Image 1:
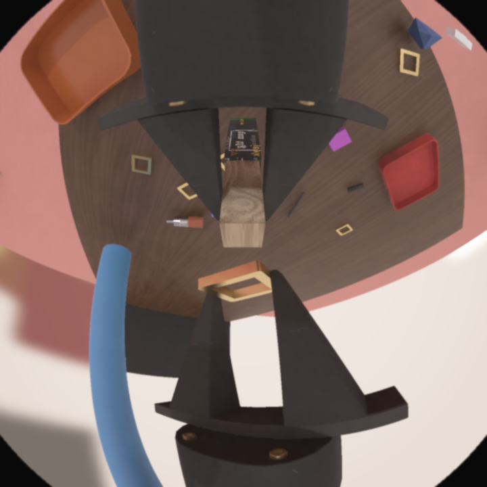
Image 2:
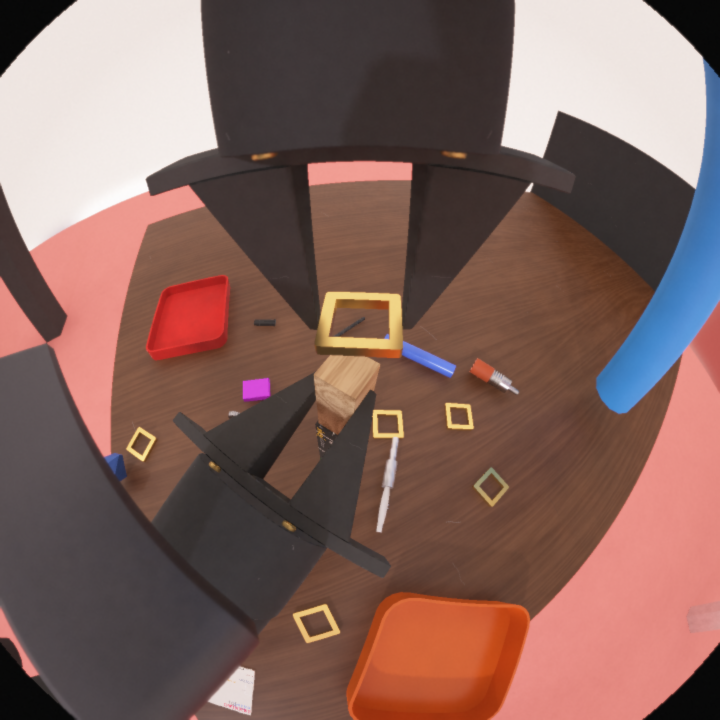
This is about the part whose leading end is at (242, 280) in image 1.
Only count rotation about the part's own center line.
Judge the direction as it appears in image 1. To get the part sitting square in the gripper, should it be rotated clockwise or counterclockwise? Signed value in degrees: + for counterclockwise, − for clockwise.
+4

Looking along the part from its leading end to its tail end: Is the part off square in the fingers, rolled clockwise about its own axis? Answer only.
no
